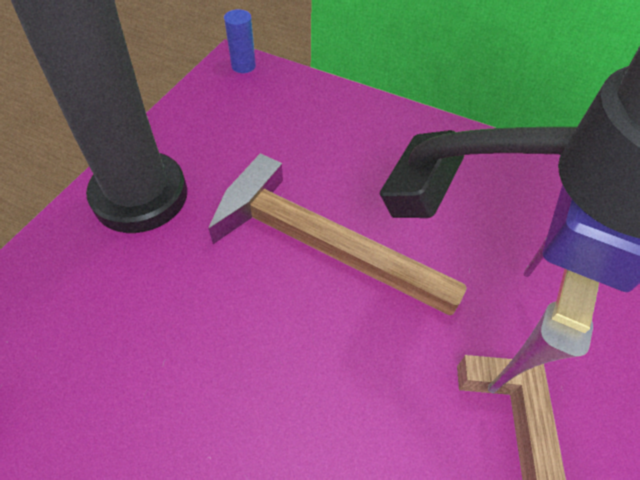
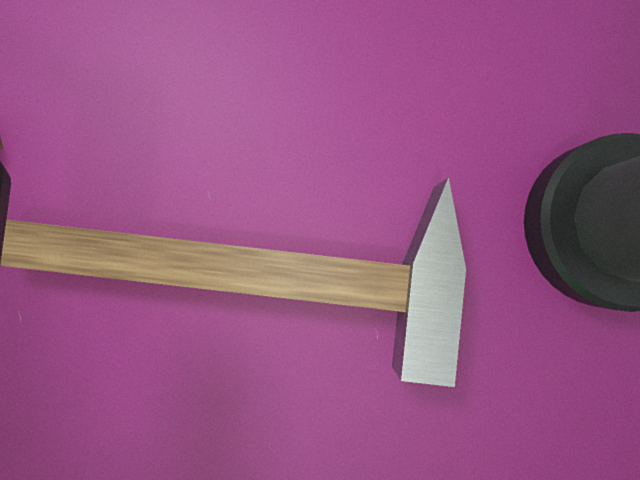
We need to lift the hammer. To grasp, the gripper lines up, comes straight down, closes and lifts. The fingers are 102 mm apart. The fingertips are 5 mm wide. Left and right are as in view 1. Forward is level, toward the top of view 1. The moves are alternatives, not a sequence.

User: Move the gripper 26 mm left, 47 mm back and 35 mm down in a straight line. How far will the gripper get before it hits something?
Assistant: About 49 mm

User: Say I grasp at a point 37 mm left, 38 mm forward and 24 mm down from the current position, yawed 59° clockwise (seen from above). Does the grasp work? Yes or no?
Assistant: No

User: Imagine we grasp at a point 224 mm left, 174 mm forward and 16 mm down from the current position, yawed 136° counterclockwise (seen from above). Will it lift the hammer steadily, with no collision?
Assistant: No.
